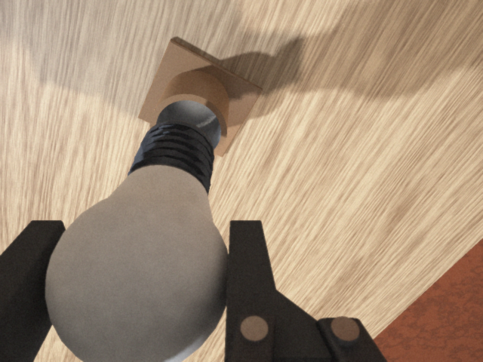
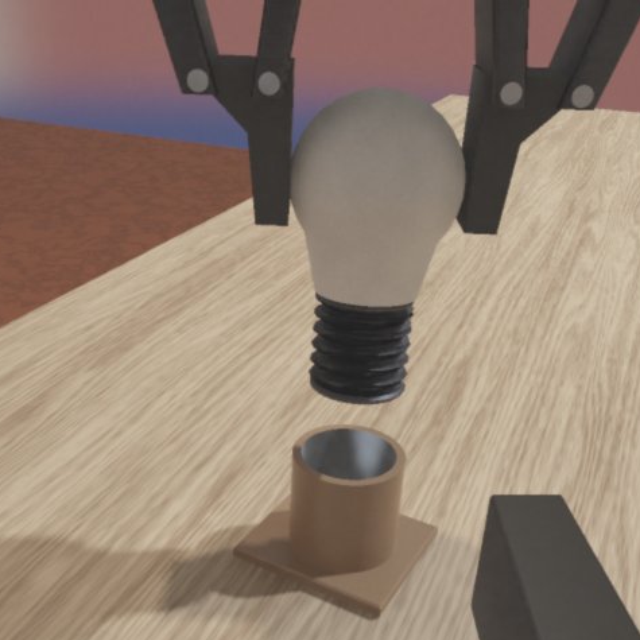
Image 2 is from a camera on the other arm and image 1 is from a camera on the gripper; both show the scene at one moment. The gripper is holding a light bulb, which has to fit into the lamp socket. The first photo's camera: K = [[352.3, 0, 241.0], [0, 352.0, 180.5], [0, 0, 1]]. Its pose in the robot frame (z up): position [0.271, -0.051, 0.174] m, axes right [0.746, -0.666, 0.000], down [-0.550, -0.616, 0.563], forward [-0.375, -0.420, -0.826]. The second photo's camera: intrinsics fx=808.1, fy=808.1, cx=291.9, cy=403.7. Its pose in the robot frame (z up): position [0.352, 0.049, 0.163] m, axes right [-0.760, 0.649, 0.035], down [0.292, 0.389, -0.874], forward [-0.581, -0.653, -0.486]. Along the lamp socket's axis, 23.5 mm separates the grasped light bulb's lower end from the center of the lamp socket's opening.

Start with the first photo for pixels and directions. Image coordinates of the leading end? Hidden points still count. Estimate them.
(179, 149)
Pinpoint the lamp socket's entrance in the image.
(188, 131)
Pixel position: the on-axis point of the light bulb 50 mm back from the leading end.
(147, 265)
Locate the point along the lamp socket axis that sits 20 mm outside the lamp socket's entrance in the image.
(181, 155)
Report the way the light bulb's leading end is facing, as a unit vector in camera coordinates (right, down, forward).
[0.02, -0.64, 0.76]
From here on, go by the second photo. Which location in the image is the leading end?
(356, 387)
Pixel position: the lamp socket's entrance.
(349, 453)
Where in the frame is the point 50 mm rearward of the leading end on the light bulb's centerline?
(374, 194)
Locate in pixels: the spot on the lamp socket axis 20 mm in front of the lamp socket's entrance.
(354, 390)
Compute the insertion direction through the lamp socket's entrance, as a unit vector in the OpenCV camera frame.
[-0.04, 0.87, 0.49]
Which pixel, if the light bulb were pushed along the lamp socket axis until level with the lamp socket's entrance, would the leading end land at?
(350, 461)
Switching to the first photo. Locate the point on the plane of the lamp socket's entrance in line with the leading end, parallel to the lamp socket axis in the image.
(187, 121)
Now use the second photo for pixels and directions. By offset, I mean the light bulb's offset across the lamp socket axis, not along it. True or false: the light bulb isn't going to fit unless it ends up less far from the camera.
False
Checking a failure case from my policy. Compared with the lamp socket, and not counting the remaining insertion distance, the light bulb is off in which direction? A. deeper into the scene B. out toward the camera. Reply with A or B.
B
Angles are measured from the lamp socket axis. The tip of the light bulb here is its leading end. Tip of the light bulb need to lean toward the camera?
No
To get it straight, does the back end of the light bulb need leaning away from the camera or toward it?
Toward the camera
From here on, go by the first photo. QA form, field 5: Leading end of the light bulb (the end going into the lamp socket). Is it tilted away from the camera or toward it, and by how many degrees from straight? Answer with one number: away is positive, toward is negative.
-6°
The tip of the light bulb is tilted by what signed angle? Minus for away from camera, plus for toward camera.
+6°
